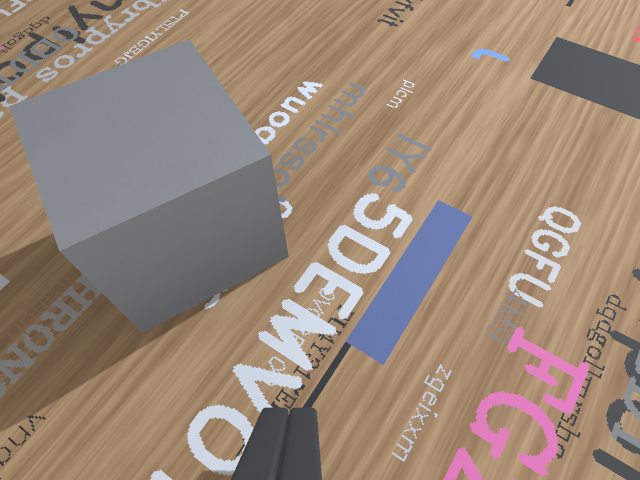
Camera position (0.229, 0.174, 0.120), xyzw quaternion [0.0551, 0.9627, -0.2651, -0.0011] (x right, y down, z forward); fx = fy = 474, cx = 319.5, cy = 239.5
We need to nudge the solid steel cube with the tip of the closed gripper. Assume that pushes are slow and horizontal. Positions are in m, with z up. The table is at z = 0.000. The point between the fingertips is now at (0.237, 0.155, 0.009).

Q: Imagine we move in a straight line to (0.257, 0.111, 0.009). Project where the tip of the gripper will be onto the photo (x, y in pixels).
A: (203, 264)

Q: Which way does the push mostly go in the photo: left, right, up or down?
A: up

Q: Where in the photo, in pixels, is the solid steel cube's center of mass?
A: (165, 190)

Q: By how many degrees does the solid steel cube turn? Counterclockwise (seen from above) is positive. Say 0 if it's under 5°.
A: 0
